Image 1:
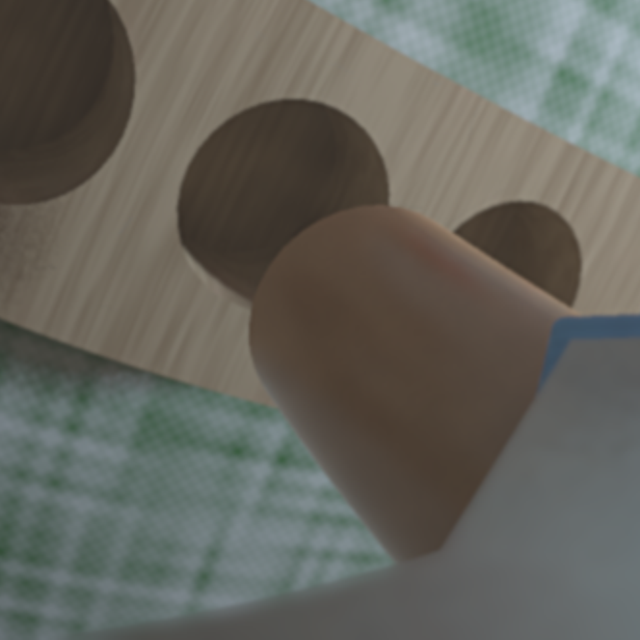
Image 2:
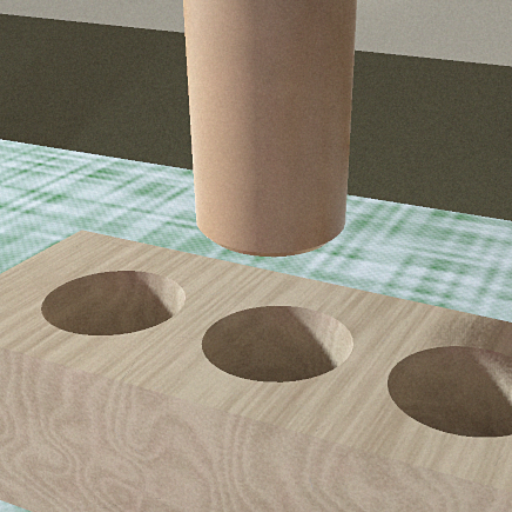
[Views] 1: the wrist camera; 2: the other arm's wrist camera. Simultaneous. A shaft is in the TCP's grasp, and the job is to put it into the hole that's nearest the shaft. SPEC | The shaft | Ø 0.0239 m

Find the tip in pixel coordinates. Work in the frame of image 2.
[271, 226]
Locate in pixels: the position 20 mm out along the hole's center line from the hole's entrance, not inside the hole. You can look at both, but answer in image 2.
[276, 231]
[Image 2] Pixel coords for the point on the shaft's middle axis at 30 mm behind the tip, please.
[270, 32]
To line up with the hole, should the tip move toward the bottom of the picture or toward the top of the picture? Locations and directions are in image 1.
Up
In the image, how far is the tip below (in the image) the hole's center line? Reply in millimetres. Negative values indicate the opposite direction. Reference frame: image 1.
4.0
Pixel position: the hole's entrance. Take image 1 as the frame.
[287, 209]
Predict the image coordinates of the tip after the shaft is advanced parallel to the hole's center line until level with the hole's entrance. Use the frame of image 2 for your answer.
[272, 329]
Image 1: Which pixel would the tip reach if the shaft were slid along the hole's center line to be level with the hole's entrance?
[294, 240]
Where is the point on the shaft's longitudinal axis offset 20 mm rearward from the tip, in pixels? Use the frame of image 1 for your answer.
[465, 415]
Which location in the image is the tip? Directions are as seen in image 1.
[362, 317]
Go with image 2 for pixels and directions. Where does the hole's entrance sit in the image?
[277, 340]
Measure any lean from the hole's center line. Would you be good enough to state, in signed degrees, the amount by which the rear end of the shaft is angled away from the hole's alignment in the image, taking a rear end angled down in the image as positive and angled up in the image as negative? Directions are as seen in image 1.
-3.4°
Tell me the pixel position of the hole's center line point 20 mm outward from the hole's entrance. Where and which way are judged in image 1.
[357, 286]
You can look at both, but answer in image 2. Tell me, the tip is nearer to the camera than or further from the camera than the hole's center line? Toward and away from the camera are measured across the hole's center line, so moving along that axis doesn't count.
Further
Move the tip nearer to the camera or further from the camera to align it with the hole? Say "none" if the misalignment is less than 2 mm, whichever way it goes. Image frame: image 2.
Nearer
